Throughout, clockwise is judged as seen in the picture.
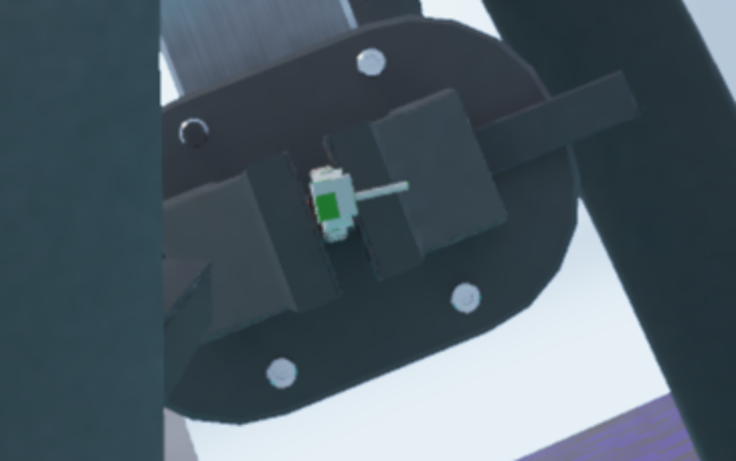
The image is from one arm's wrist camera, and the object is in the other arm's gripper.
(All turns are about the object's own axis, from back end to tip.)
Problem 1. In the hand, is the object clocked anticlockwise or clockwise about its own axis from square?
clockwise
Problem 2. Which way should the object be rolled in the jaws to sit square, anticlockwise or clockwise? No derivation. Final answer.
anticlockwise
